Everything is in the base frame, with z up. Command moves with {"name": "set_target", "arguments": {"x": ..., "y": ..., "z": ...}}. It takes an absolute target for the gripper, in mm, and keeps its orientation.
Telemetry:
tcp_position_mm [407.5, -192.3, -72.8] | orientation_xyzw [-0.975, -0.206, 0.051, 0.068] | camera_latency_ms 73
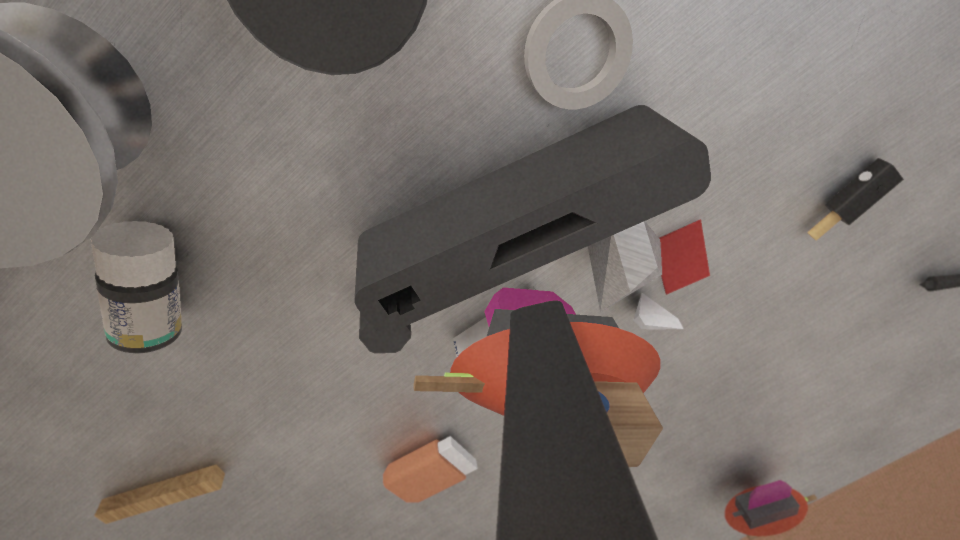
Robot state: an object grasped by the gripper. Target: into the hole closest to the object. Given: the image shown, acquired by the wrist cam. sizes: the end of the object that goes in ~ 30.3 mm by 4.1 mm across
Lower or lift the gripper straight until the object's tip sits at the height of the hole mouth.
{"name": "set_target", "arguments": {"x": 407.5, "y": -192.3, "z": -86.2}}
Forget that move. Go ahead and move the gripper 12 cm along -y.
{"name": "set_target", "arguments": {"x": 407.5, "y": -312.3, "z": -72.8}}
